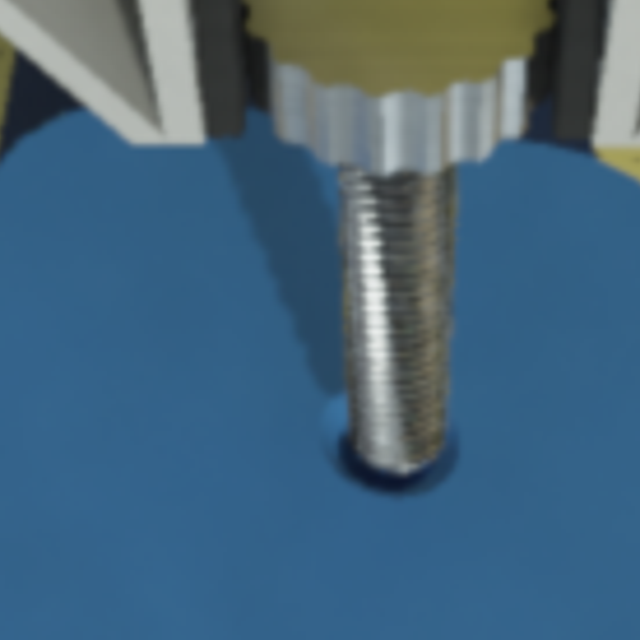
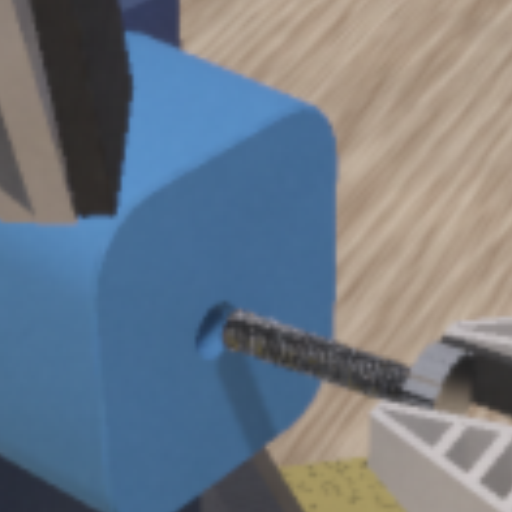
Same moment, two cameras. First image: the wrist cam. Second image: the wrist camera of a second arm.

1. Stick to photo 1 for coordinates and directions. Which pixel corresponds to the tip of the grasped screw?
(397, 433)
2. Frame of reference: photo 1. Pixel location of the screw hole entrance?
(390, 437)
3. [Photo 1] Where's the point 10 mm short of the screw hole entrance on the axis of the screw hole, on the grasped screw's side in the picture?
(420, 338)
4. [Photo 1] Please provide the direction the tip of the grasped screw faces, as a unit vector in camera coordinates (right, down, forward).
[0.02, 0.54, 0.84]
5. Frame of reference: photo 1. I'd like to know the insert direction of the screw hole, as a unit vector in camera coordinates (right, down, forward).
[-0.15, 0.54, 0.83]
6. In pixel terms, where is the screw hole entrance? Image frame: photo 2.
(216, 330)
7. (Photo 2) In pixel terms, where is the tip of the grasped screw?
(231, 328)
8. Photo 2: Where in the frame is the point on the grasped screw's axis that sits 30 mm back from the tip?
(420, 391)
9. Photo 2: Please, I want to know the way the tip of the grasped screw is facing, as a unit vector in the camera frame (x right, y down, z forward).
[-0.88, -0.34, 0.33]
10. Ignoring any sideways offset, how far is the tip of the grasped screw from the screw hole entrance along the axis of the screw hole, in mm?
2.8 mm
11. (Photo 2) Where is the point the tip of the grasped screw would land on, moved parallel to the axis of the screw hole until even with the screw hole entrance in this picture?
(216, 320)
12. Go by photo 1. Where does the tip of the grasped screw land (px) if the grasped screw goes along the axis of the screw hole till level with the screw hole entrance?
(389, 460)
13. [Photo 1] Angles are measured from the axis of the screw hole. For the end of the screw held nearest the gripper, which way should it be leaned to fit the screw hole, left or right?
right
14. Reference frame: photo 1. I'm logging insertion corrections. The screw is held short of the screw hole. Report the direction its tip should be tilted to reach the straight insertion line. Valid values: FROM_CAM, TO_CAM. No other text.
TO_CAM
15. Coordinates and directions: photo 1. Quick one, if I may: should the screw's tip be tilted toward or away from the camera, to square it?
Toward
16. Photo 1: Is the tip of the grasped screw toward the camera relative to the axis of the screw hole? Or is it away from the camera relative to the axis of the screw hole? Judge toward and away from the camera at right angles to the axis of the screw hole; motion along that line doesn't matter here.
toward
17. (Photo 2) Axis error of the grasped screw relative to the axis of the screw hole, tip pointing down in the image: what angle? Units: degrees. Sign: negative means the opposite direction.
7
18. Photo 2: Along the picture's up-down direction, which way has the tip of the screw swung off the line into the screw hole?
Downward
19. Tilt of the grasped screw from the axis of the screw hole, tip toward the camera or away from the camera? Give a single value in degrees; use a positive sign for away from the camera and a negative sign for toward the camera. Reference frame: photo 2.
-7
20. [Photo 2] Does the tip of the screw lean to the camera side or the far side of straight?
It leans to the camera side, by 7°.
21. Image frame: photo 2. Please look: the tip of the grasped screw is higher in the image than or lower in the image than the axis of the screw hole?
higher
